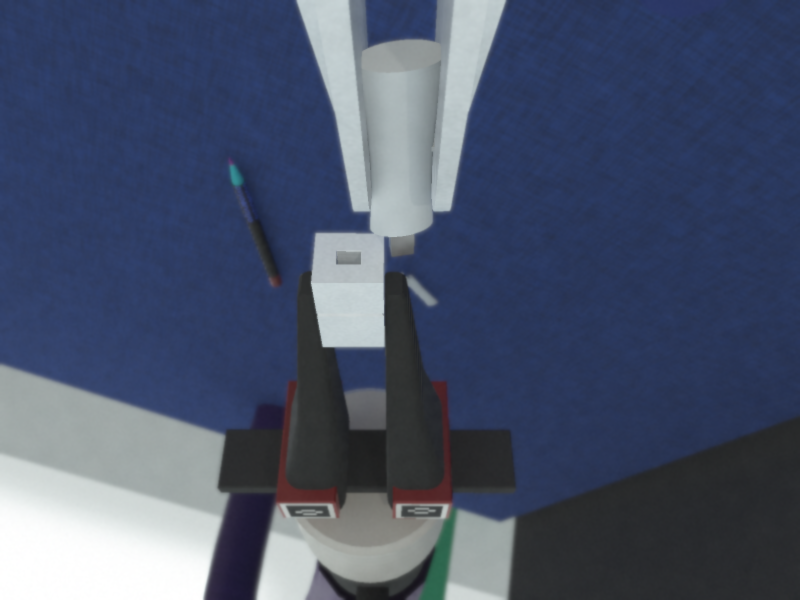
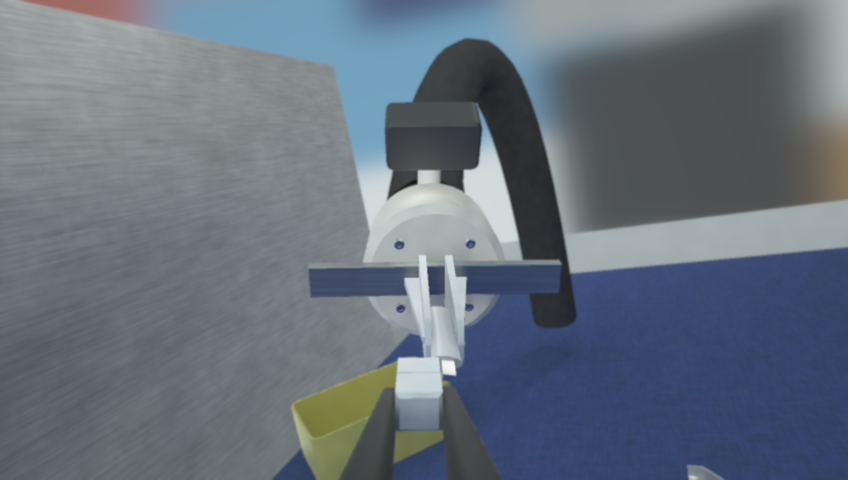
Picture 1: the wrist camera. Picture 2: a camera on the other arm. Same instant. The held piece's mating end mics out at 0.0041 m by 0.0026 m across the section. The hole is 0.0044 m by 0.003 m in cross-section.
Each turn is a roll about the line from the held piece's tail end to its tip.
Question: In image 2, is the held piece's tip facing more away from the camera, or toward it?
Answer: toward
